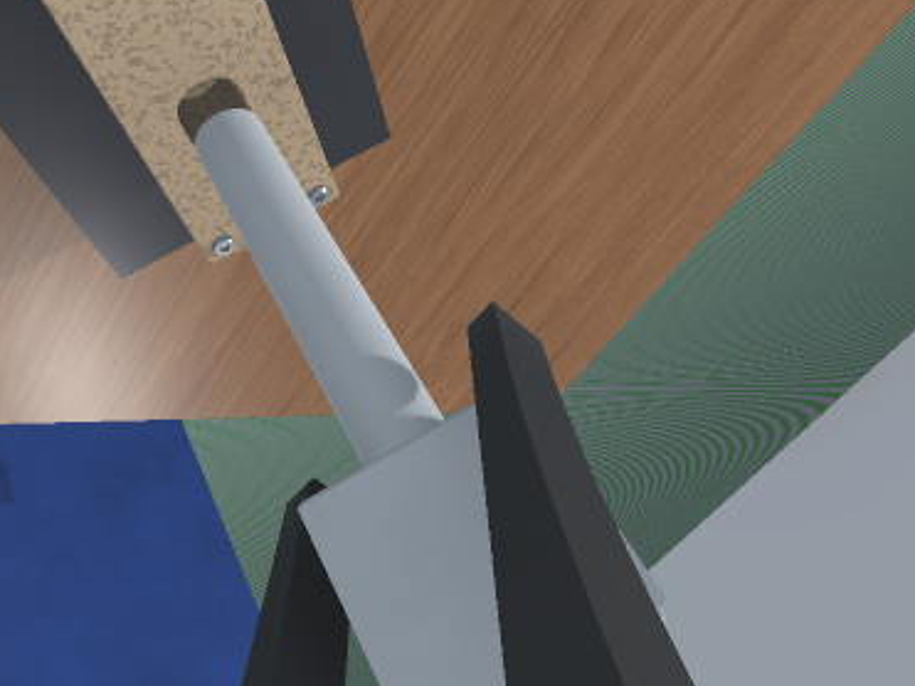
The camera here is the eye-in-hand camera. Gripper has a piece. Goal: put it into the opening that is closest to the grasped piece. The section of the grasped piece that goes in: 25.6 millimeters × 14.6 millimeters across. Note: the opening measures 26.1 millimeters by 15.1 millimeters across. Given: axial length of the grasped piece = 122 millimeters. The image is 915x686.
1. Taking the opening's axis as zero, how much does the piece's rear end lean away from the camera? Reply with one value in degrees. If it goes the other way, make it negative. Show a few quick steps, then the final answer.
If it were straight, the piece would be seen about 44° from end-on
It's seen about 45° from end-on
Its rear end leans 45 - 44 = 1° farther from the camera, so its tip points closer to the camera
So: 1
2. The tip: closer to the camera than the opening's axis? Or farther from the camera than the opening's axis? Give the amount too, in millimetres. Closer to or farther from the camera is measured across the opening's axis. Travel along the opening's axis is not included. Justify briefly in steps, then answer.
Tip at (236, 152), opening at (220, 124)
Gap along the axis ≈ 12.6 mm
Pushed straight in, it lands at (216, 117)
Its miss has a component of 7.7 px closer to the camera
Scale that way ≈ 3.43 px/mm
Offset = 7.7 / 3.43 = 2.2 mm
So: 2.2 mm closer
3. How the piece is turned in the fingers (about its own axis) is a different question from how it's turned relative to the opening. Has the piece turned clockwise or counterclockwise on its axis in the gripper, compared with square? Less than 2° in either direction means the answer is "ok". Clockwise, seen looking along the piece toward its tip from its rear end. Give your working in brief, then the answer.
Across its tip, its midline runs from (208, 166) to (264, 138)
Square in the fingers, that would run from (217, 174) to (255, 130)
So it's rolled about 30° clockwise
So: clockwise
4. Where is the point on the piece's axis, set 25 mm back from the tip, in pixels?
(281, 231)
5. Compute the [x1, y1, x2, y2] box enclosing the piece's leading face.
[198, 109, 272, 191]
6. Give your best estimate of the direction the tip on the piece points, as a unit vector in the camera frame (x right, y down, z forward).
[-0.46, -0.67, 0.57]
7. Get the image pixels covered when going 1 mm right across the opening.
4.5
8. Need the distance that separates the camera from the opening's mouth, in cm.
20.9 cm
